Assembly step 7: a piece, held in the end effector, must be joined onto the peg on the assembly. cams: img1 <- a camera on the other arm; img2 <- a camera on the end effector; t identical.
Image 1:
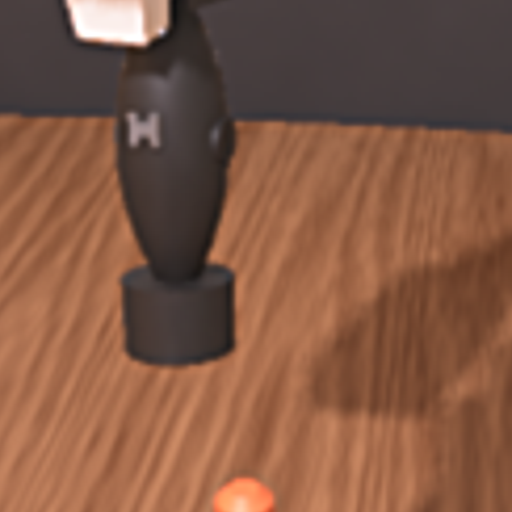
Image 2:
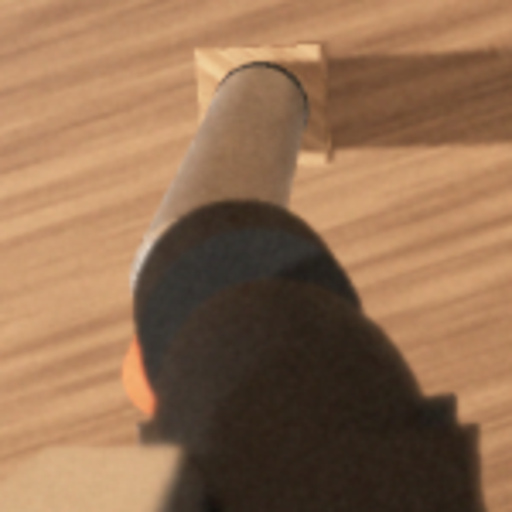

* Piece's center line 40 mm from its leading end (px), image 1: (169, 54)

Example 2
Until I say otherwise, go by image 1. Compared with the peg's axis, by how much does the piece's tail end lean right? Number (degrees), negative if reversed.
+2

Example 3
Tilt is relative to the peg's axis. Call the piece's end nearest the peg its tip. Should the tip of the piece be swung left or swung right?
It should be swung right.

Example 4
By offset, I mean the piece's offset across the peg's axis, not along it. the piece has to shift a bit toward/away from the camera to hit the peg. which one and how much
toward, 12.3 mm

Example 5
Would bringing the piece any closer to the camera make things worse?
No
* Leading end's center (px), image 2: (238, 300)
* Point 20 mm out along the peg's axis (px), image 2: (130, 487)
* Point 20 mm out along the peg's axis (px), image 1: (235, 359)

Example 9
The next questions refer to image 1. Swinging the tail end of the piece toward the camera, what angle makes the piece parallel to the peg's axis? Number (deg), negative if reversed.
+11

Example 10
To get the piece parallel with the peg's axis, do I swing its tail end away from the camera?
No
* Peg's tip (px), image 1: (244, 488)
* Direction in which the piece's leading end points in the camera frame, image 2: [-0.18, -0.15, 0.97]

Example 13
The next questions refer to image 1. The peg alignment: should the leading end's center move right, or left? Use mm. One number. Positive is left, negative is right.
-7.1

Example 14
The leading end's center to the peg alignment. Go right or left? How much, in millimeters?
Right, 7.1 mm
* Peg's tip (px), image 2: (166, 382)
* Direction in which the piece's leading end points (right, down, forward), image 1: [-0.01, 0.88, 0.47]
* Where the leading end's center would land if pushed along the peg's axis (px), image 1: (187, 442)
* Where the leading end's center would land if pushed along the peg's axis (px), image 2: (253, 241)
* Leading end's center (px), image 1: (180, 348)

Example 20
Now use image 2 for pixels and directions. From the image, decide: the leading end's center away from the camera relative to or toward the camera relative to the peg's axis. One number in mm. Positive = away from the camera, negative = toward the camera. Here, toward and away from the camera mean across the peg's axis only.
-13.8

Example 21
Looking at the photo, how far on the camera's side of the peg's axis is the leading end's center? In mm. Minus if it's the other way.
+13.8
